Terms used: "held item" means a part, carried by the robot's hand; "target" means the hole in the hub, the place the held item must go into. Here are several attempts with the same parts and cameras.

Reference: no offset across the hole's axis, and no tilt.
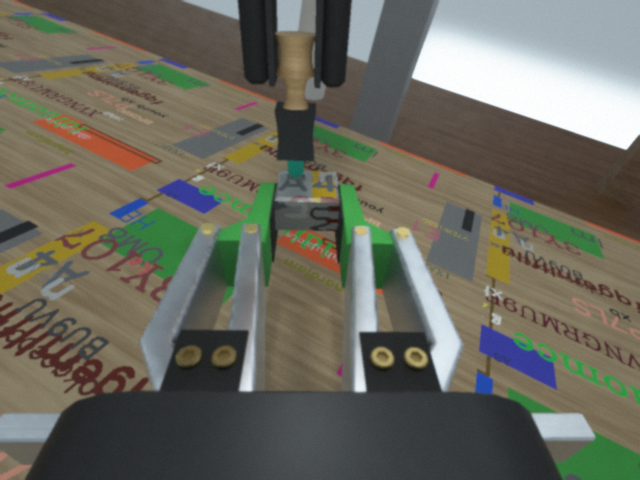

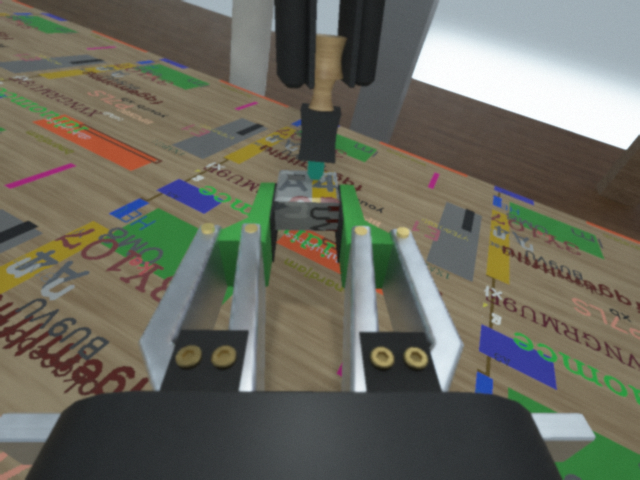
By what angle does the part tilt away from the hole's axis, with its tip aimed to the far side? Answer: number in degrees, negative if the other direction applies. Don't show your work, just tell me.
-4
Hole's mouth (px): (296, 177)

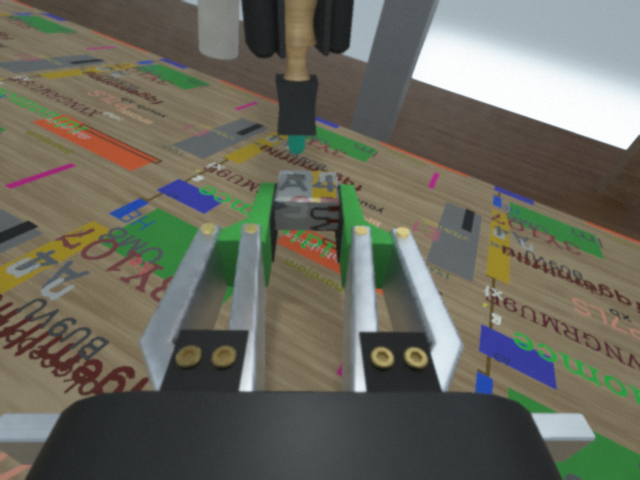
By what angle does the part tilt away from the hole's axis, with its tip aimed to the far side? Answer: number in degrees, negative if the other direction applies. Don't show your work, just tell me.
0
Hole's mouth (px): (296, 177)

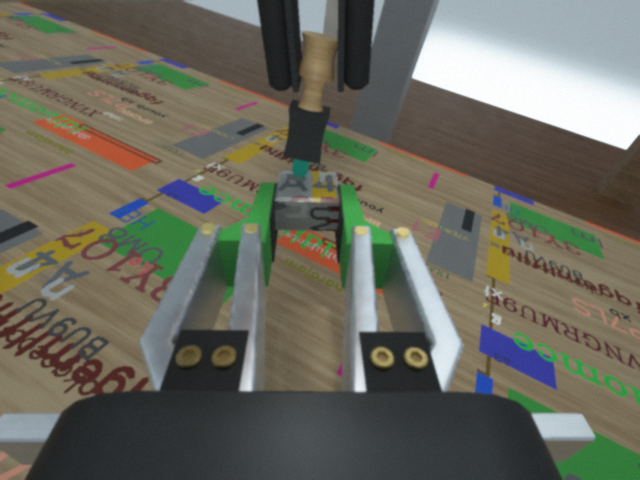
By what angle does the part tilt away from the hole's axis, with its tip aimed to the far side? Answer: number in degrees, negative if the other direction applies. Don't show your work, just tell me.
0
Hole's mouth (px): (296, 177)

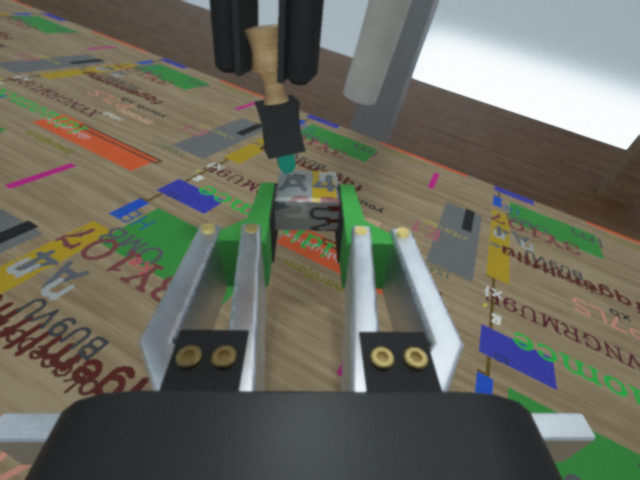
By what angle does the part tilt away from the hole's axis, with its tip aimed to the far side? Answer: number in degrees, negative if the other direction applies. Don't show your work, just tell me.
-2
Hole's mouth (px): (296, 177)

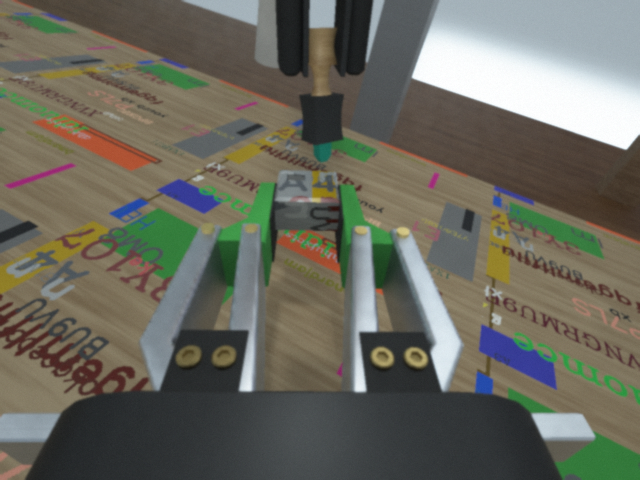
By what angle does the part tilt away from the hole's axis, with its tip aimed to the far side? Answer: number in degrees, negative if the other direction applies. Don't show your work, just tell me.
-8
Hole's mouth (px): (296, 177)
